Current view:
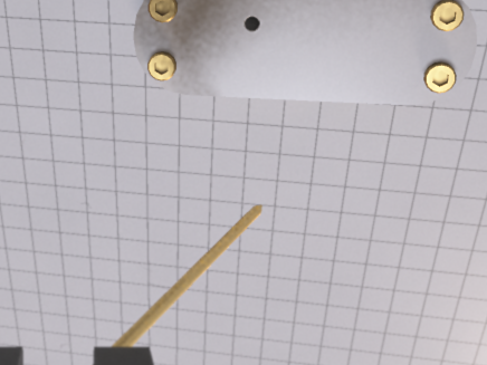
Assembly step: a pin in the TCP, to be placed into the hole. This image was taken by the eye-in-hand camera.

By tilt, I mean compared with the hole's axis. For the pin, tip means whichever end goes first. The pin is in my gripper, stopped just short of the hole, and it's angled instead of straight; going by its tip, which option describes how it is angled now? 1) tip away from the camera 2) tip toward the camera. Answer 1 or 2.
2
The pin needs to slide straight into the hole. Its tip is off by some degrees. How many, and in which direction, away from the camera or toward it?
2 degrees, toward the camera.
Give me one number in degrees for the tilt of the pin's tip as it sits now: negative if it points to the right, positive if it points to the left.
-16°
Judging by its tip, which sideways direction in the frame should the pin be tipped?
Left
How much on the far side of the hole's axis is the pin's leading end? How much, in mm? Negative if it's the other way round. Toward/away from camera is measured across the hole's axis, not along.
31.4
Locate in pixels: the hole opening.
(252, 23)
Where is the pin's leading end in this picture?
(261, 205)
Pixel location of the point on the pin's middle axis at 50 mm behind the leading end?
(143, 324)
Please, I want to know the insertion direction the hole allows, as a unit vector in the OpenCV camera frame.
[0.21, -0.31, 0.93]
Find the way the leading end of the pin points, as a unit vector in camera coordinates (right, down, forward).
[0.46, -0.28, 0.84]
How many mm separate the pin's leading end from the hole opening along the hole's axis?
Can't tell exactly when looking along the axis: about 3 to 21 mm. A look from the side would help.
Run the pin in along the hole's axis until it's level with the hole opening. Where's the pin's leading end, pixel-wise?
(263, 193)
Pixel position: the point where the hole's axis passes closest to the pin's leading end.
(249, 29)
